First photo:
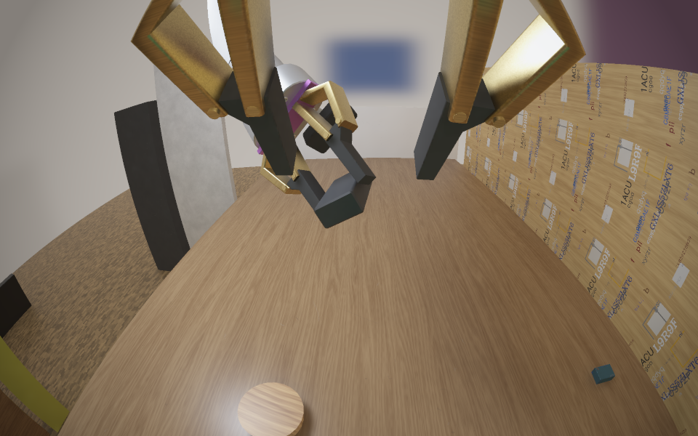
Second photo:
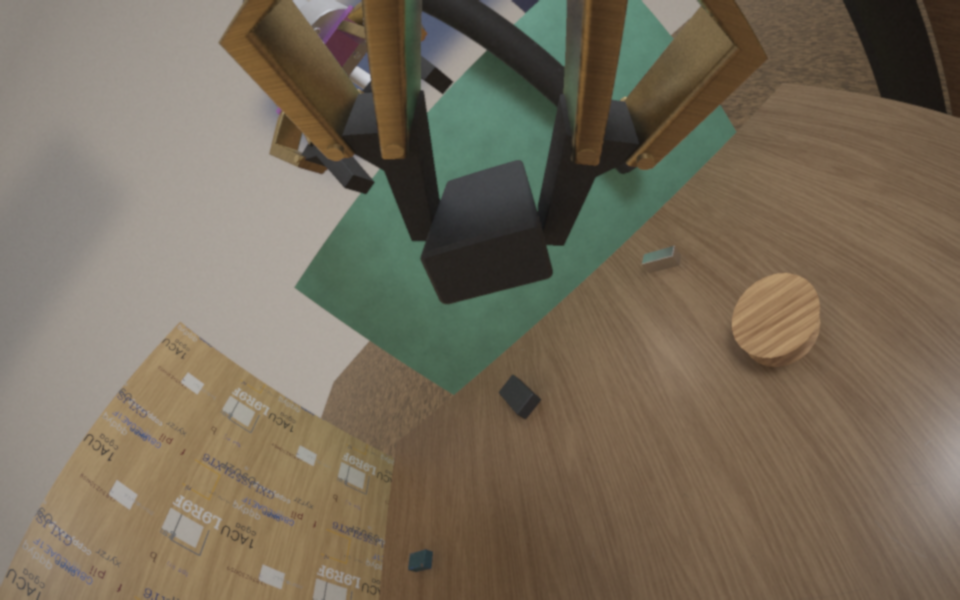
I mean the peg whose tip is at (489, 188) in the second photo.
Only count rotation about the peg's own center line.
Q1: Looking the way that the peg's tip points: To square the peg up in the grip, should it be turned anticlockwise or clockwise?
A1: Clockwise

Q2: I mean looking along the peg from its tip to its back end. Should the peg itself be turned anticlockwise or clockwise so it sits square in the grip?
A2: Anticlockwise
